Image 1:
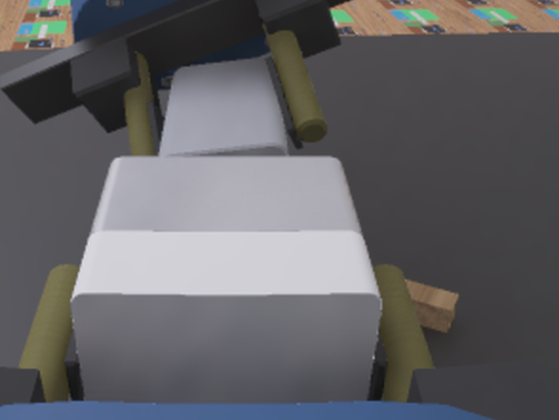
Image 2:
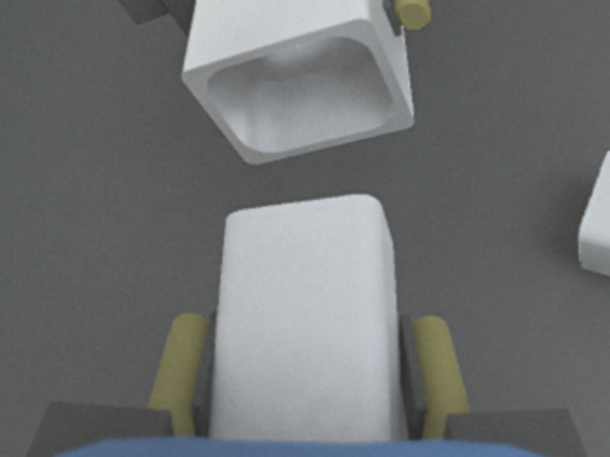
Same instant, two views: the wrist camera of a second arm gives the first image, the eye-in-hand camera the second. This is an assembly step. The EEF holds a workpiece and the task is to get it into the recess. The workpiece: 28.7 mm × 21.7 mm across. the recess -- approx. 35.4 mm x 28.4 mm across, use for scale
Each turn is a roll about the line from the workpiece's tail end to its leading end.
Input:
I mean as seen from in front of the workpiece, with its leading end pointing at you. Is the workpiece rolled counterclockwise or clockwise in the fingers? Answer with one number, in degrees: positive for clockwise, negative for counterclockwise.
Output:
15
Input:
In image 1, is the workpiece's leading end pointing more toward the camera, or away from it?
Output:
toward
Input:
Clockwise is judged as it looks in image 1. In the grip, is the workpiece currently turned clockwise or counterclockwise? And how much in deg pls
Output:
clockwise, 15°
